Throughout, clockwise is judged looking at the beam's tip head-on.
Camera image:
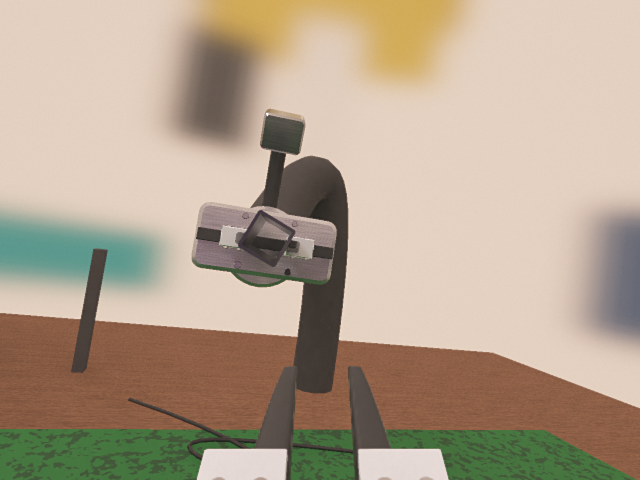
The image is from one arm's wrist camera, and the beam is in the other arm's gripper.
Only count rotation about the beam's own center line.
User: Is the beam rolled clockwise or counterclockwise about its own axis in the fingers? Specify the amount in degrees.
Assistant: 22 degrees clockwise
